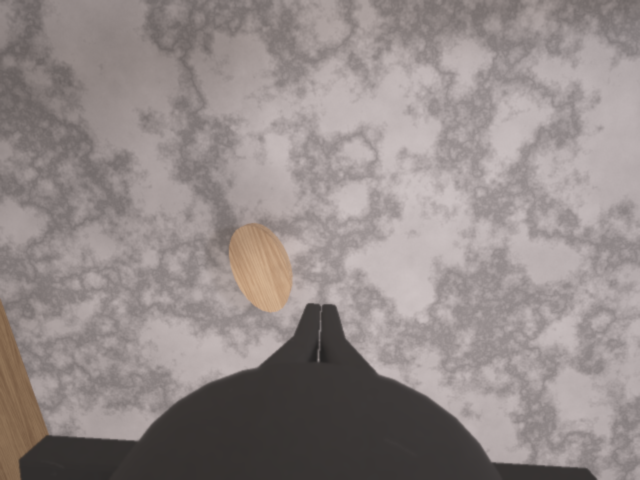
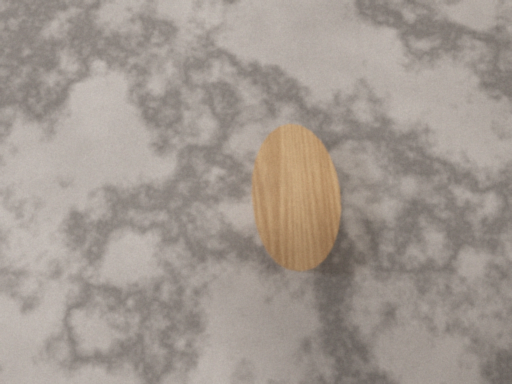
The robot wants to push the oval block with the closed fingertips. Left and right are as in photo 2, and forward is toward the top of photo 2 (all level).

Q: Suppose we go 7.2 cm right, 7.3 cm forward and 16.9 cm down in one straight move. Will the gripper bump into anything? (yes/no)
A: no
